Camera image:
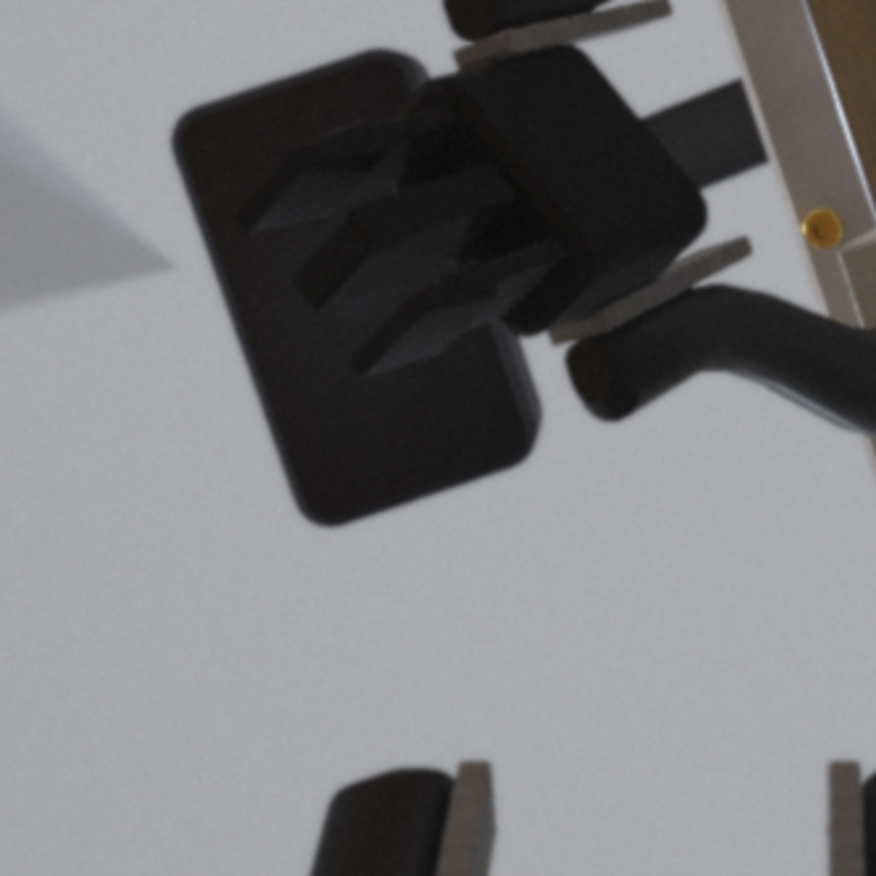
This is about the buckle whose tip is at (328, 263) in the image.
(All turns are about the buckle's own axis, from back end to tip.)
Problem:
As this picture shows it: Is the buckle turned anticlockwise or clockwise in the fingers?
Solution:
Anticlockwise
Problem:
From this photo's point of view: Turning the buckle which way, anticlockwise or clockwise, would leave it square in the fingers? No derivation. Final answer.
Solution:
Clockwise
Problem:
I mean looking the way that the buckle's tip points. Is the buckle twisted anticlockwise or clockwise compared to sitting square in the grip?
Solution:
Clockwise
